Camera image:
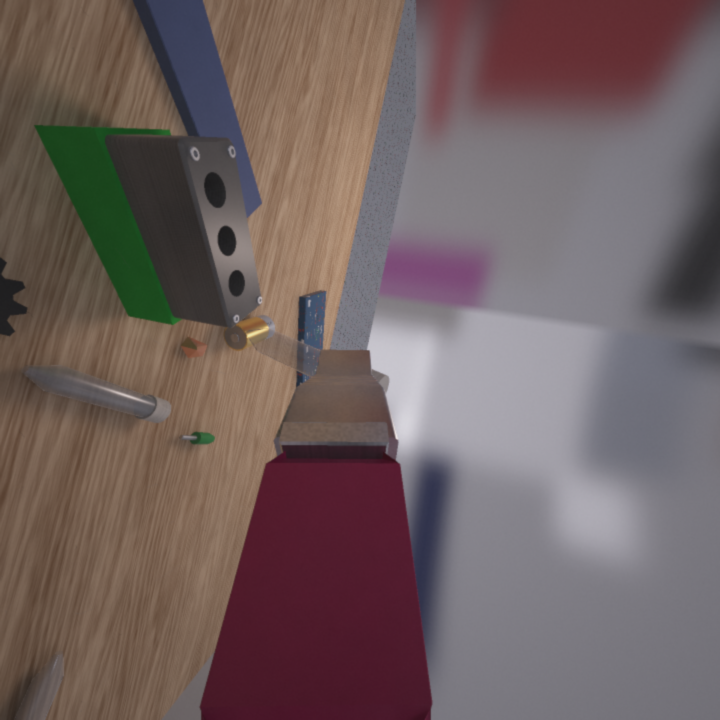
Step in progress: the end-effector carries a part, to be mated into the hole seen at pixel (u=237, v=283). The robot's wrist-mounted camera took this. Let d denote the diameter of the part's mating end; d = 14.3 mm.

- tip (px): (248, 333)
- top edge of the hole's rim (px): (238, 270)
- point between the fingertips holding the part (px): (345, 373)
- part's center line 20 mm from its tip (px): (274, 344)
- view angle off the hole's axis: 54.6°
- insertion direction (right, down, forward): [-0.96, -0.19, 0.20]
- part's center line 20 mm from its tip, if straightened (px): (280, 339)
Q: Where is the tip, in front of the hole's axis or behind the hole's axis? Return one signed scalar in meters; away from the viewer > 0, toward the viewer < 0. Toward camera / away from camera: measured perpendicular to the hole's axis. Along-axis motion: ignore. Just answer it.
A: -0.004
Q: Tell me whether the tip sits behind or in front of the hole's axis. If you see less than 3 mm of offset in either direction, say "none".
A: in front
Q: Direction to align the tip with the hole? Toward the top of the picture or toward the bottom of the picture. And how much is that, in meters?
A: 0.027 m up
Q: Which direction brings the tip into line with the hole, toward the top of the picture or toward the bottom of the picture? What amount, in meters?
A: 0.027 m up
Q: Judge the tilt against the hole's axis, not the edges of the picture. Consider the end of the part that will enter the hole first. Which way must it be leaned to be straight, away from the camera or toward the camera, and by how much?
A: Toward the camera, 14.0°
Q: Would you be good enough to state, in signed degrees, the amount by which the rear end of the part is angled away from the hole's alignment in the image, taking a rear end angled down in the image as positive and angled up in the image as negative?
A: +9.1°
